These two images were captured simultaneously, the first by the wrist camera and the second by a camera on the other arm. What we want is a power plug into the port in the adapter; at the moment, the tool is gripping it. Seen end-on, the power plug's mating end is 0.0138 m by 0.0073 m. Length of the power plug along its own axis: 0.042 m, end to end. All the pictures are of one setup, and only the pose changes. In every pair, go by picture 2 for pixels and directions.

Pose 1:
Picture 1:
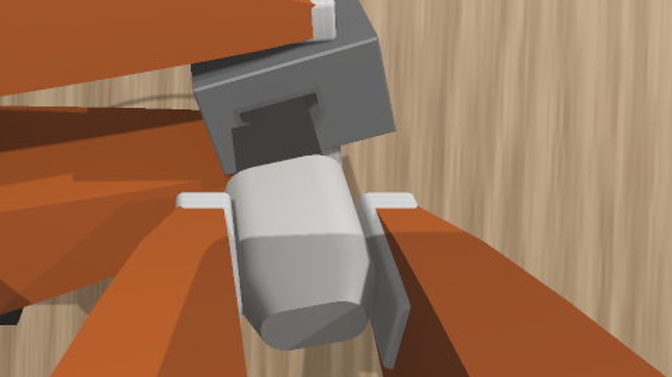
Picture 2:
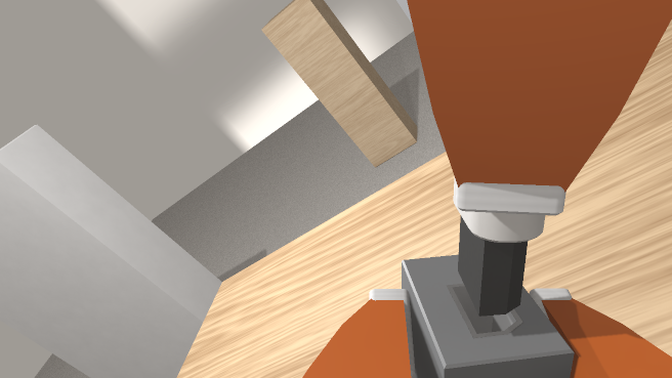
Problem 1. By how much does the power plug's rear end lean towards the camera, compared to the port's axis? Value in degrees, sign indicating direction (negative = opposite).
0.0
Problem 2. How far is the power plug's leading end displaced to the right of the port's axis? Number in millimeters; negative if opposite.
0.5
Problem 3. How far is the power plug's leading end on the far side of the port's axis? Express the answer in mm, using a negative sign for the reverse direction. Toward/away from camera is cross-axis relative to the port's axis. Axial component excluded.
-2.0
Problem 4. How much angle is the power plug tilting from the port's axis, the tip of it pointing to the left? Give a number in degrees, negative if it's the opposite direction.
0.0
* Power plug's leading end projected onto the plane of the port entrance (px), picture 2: (486, 313)
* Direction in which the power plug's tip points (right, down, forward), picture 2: [0.03, 0.90, 0.43]

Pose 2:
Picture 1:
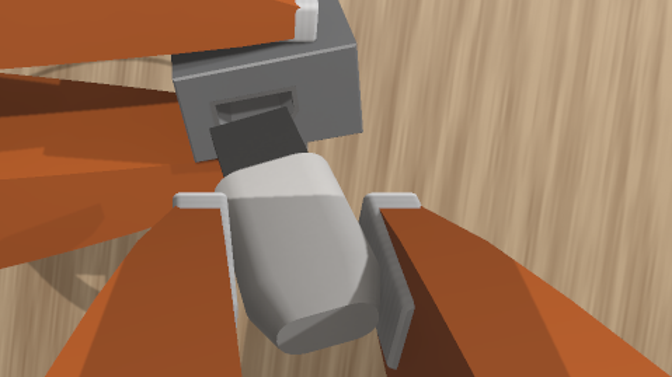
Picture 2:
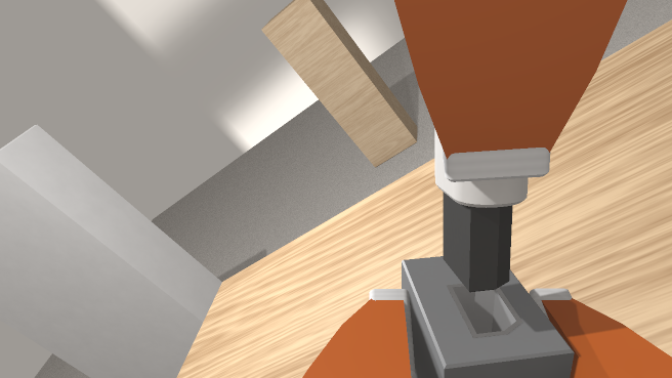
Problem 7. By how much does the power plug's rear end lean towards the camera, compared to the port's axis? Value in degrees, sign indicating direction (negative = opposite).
-7.2
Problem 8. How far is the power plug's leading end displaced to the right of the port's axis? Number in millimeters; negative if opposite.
-1.8
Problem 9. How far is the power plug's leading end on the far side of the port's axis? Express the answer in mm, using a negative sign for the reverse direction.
-2.3
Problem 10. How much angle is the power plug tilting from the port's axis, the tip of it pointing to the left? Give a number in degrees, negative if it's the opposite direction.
-2.6
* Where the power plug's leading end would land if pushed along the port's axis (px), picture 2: (473, 313)
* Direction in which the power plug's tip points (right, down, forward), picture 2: [0.04, 0.95, 0.31]

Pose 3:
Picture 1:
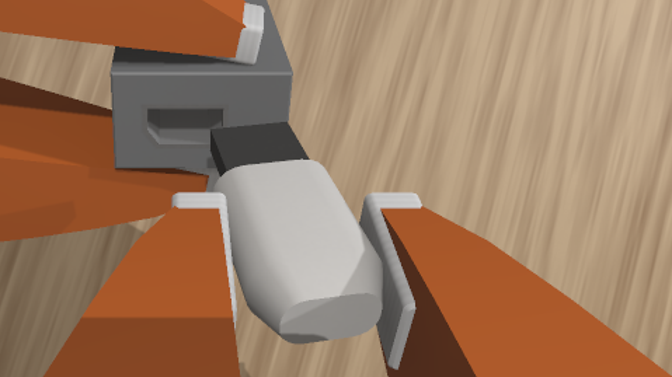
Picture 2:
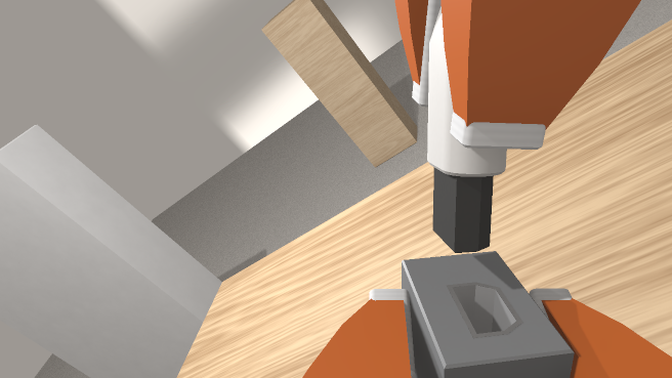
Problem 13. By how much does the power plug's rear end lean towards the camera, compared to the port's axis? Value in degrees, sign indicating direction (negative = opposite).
-9.4
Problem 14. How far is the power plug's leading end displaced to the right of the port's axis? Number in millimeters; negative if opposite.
-4.9
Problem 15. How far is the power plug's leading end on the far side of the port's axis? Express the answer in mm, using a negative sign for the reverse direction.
9.9
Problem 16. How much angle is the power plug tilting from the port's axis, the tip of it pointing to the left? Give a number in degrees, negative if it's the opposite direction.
-1.2
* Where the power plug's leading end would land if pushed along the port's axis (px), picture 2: (459, 275)
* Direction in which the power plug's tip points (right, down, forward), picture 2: [0.01, 0.96, 0.28]

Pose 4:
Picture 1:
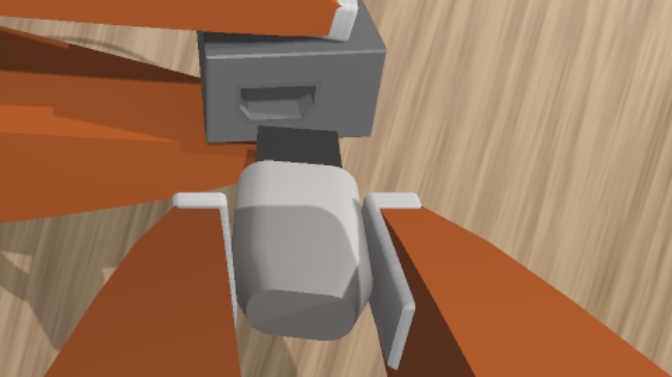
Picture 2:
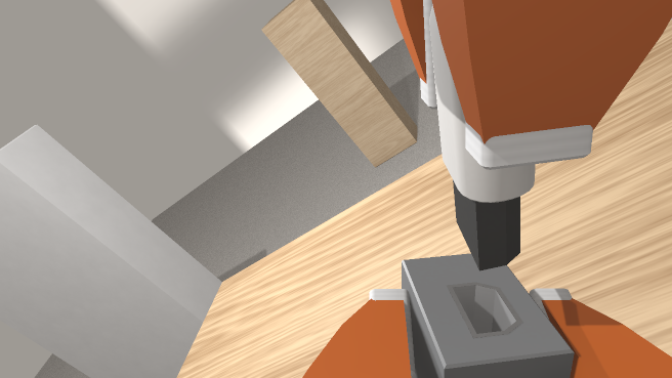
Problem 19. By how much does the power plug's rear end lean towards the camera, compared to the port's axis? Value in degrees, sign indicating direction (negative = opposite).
11.8
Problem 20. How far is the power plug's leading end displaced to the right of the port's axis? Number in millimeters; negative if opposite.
-0.3
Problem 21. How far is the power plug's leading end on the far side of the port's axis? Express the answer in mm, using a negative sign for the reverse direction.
1.6
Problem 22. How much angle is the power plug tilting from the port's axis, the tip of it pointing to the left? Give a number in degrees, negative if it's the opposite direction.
-5.3
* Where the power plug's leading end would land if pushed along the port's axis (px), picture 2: (483, 301)
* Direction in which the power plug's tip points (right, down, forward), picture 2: [0.16, 0.80, 0.58]

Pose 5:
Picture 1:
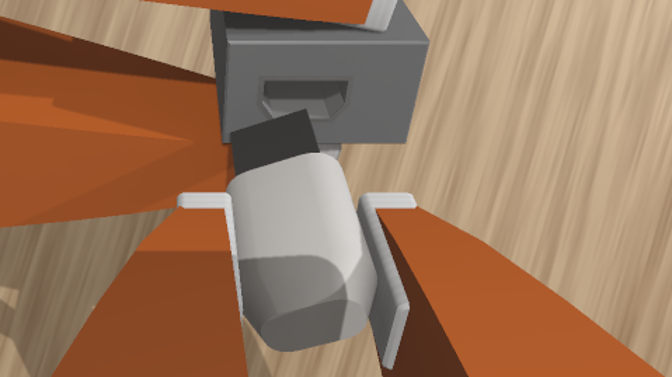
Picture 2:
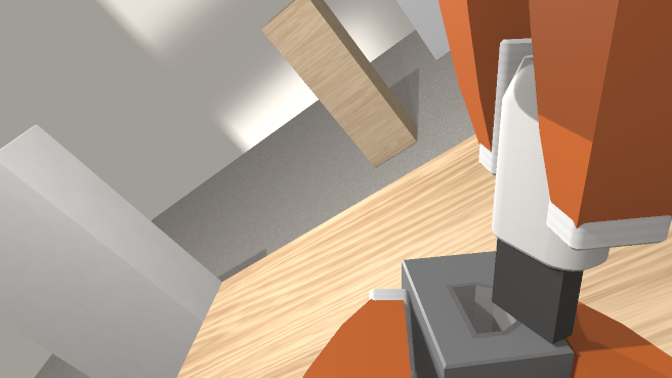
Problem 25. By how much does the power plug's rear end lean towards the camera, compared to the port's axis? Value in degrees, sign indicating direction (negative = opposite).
0.0
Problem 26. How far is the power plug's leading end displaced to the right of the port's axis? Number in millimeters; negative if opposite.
8.6
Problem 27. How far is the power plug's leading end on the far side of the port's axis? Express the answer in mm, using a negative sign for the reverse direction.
-1.0
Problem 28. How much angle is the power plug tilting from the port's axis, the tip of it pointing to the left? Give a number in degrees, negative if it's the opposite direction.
0.0
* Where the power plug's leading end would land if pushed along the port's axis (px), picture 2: (535, 317)
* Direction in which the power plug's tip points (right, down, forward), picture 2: [0.03, 0.90, 0.43]
